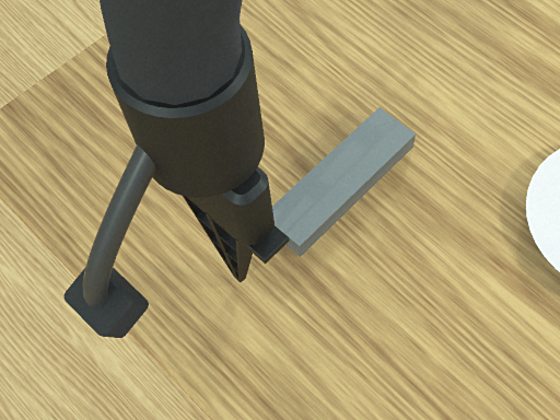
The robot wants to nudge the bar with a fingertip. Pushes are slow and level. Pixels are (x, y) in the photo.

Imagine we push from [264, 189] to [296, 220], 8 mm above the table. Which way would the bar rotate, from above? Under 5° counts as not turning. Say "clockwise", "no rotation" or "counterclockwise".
counterclockwise
